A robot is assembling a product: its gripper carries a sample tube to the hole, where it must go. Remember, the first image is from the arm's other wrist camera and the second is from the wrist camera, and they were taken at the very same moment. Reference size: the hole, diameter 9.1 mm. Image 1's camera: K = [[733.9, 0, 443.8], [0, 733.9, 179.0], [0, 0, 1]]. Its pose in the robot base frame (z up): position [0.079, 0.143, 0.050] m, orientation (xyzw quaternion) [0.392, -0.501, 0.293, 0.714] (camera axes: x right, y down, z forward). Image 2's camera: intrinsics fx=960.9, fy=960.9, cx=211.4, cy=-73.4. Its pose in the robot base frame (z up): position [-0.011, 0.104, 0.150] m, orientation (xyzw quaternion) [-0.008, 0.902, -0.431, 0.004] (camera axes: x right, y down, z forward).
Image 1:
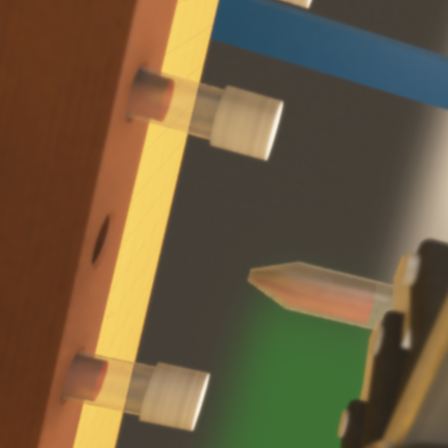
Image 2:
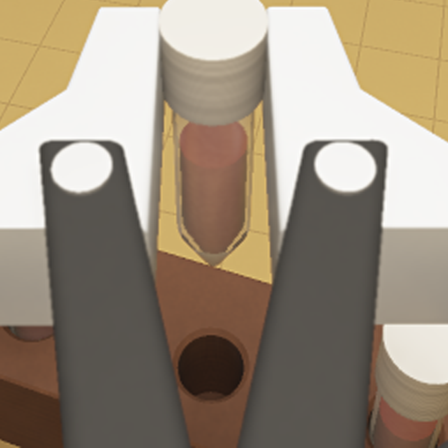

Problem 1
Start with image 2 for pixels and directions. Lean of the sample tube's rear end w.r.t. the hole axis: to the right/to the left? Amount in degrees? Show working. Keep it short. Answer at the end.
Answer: Tip at (213, 258)
30 mm back along its center line: (213, 90)
If it were straight, that would be at (214, 90)
The difference has a component of 0.6 px to the left
At about 9.95 px/mm, that's 0.6 / 9.95 = 0.1 mm
Its rear end leans asin(0.1 / 30) = 0° that way
Answer: 0°
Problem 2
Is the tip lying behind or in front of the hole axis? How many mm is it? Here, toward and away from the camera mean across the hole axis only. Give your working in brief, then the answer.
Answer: Image 2: tip at (213, 258), hole at (210, 364)
Image 1: tip at (249, 274), hole at (103, 239)
Let g be the gap along the axis, d the offset away from image 2's camera, and s the offset to the right in image 2
s ≈ 0.4 mm
In image 2 it looks 11.6 mm out along the axis: 0.45 g + 0.89 d = 11.6
In image 1 it looks 24.5 mm out along the axis: 0.98 g + 0.15 d + 0.14 s = 24.5
Solving: g = 24.9 mm, d = 0.5 mm
Answer: Behind, 0.5 mm
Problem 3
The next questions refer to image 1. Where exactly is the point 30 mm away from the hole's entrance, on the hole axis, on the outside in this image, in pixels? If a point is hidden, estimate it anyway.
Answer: (278, 282)
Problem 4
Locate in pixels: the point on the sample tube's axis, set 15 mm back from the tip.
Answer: (332, 294)
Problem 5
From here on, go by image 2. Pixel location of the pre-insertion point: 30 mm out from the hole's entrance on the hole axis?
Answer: (210, 237)
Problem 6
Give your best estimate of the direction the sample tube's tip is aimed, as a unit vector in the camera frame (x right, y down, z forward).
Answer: [0.00, 0.78, 0.63]
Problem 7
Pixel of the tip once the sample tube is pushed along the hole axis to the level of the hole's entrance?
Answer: (213, 360)
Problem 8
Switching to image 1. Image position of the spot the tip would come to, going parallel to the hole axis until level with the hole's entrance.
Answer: (104, 239)
